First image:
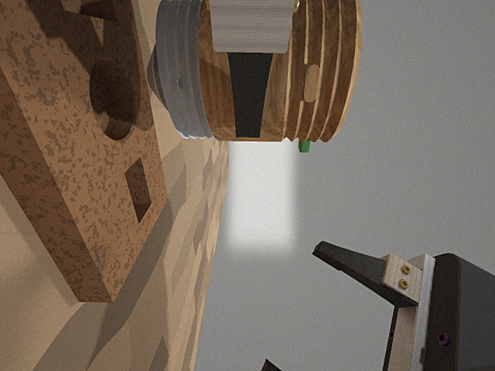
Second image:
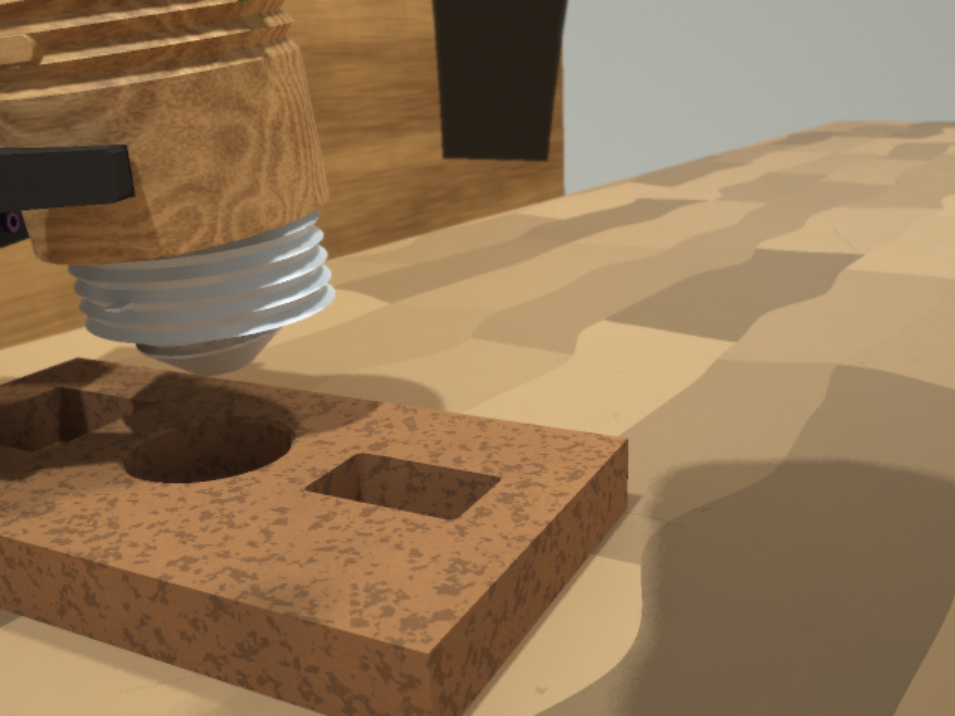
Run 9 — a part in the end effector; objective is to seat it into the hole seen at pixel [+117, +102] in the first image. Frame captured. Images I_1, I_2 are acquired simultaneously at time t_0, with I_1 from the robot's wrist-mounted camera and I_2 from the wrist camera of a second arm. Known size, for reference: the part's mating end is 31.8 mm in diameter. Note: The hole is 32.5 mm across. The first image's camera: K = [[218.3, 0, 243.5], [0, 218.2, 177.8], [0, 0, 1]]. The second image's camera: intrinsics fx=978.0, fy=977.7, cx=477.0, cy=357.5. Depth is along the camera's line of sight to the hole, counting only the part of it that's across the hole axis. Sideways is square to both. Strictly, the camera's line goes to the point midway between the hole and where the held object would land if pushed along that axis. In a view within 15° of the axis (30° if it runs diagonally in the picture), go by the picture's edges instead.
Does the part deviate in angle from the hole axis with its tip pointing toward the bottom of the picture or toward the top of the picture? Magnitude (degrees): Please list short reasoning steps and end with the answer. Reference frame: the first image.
Tip at x=154, y=78
50 mm back along its center line: x=259, y=76
If it were straight, that would be at x=259, y=81
The difference has a component of 4.2 px toward the top of the picture
At about 2.37 px/mm, that's 4.2 / 2.37 = 1.8 mm
Its back end leans asin(1.8 / 50) = 2° that way, so its tip points toward the bottom of the picture
So: down, 2°
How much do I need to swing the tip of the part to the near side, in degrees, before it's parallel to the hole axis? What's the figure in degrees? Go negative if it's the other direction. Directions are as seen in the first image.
7
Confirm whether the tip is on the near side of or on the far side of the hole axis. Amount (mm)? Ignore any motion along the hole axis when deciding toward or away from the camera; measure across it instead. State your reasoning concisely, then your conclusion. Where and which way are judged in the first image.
The first image: tip at x=154, y=78, hole at x=117, y=102
The second image: tip at x=223, y=363, hole at x=208, y=446
Let g be the gap along the axis, d the offset away from the first image's camera, and s the offset downward in the first image
s ≈ -10.5 mm
In the first image it looks 17.0 mm out along the axis: 0.88 g + 0.48 d + 0.03 s = 17.0
In the second image it looks 5.2 mm across the axis (right is positive): 0.8 d + 0.6 s = 5.2
Solving: g = 11.8 mm, d = 14.4 mm
So: far side, 14.4 mm
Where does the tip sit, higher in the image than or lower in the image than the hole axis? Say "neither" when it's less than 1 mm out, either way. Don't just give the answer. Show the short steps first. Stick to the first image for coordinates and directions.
Tip at x=154, y=78, hole at x=117, y=102
Gap along the axis ≈ 11.9 mm
Pushed straight in, it lands at x=129, y=77
Its miss has a component of 25.3 px toward the top of the picture
Scale that way ≈ 2.42 px/mm
Offset = 25.3 / 2.42 = 10.5 mm
So: higher
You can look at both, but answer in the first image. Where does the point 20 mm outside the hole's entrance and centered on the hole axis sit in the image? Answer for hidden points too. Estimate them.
x=163, y=103
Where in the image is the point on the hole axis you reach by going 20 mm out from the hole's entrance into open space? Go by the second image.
x=196, y=351
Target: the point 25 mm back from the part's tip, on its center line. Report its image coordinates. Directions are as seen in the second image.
x=194, y=250
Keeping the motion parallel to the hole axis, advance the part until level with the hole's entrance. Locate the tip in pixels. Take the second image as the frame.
x=229, y=415
